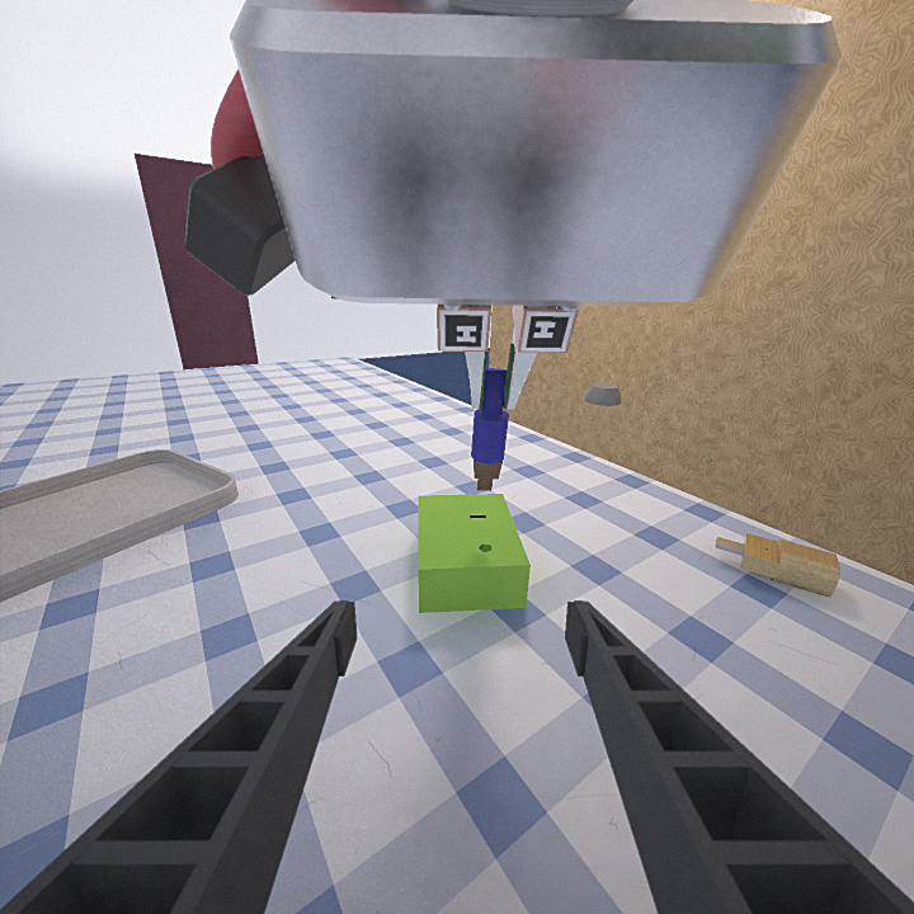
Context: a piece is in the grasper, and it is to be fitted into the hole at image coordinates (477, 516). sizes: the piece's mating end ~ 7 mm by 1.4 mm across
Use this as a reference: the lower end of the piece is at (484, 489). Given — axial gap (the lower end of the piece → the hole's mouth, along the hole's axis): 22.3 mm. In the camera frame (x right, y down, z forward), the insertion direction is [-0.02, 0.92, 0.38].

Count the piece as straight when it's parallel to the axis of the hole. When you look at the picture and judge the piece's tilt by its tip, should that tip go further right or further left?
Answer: The tip should go further right.

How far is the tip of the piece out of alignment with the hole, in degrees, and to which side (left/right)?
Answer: 2 degrees, left

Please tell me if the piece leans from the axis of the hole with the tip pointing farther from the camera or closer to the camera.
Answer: farther

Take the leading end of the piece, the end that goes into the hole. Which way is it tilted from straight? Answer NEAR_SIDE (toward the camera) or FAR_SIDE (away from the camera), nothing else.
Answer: FAR_SIDE

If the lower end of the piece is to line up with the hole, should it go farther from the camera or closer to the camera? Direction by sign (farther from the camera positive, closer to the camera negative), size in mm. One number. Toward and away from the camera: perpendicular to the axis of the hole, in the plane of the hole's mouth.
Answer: +12.8

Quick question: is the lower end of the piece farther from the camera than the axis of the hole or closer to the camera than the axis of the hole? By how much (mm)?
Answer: closer, 12.8 mm

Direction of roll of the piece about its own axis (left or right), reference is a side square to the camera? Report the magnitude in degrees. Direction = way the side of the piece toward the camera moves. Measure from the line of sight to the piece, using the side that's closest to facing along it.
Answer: Hard to tell from this view: probably between 15° left and 25° right. I'd look again from closer, or from another side.

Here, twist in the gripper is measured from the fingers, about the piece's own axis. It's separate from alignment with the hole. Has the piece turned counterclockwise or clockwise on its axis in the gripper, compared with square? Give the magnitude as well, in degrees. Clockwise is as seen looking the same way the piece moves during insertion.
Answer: Can't tell exactly from this view: somewhere between 35° clockwise and 5° counterclockwise. I'd look again from closer, or from another side.

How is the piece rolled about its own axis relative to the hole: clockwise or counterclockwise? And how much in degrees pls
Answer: Hard to tell from this view: somewhere between 33° clockwise and 7° counterclockwise. I'd look again from closer, or from another side.

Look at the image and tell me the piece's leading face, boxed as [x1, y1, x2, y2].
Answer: [476, 488, 491, 491]

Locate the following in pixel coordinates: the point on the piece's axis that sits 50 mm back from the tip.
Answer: (494, 388)

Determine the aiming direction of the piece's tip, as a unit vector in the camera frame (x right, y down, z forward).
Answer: [-0.06, 0.88, 0.48]

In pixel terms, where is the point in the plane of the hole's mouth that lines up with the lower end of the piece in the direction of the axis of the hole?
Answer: (482, 530)

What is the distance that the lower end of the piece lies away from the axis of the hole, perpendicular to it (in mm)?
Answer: 13.1 mm
